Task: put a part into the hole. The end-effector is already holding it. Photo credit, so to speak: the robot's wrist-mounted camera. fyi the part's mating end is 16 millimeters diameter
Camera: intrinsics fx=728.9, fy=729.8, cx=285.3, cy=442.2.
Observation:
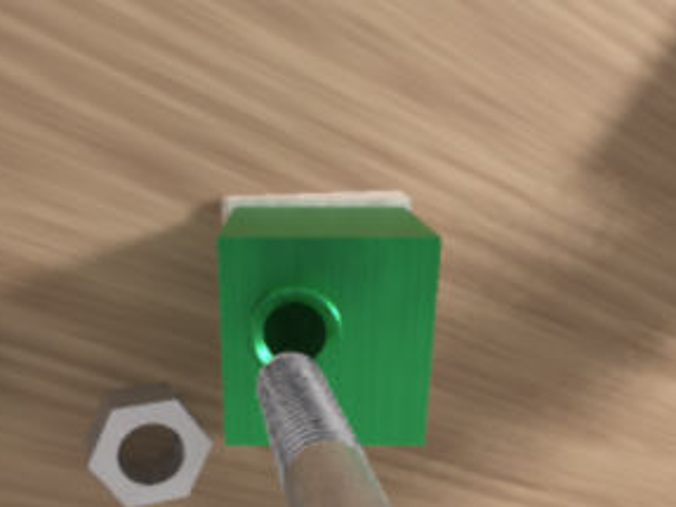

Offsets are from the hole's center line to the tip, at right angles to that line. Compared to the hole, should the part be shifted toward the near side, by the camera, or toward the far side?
Toward the near side, 5.8 mm.

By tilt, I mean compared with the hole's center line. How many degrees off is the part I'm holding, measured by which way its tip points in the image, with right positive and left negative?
-8°

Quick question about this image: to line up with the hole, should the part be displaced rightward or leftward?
It should be displaced rightward.
